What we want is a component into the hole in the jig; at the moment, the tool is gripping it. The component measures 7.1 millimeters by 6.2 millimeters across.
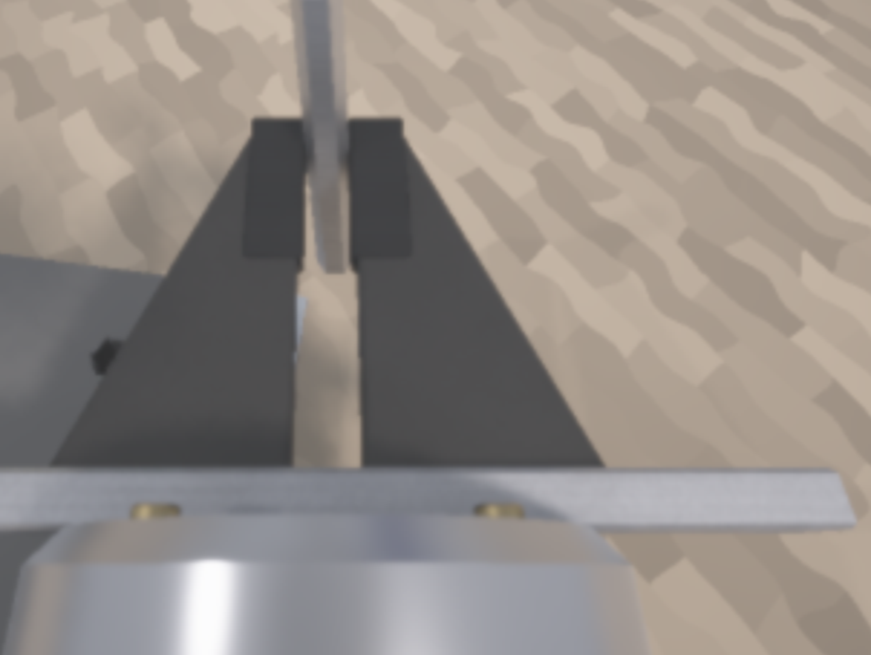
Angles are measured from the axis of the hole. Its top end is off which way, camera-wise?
Away from the camera.
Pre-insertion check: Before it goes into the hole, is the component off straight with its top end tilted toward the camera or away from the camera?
Its top end is tilted 5° away from the camera.
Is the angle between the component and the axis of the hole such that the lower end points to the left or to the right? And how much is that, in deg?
2° right
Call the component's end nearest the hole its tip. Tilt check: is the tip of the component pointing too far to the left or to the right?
right
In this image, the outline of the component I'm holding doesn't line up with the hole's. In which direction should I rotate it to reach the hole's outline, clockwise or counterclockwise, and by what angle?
Clockwise, 8°.
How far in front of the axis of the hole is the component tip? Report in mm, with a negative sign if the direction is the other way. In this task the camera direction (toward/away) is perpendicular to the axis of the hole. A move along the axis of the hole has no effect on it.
-6.1
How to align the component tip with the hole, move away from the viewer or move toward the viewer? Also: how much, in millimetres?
6.1 mm toward
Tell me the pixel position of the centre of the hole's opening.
(111, 357)
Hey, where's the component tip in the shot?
(335, 261)
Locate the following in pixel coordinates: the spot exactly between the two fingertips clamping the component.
(327, 126)
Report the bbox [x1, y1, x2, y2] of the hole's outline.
[92, 338, 130, 376]
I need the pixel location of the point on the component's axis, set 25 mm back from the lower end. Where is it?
(329, 181)
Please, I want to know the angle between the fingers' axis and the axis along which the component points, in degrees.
101
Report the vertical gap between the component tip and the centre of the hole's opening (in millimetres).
0.4
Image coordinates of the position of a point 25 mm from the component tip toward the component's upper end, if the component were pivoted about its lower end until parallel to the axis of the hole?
(338, 191)
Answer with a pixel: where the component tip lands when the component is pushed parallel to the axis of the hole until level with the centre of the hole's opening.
(334, 262)
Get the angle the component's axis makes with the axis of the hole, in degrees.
6
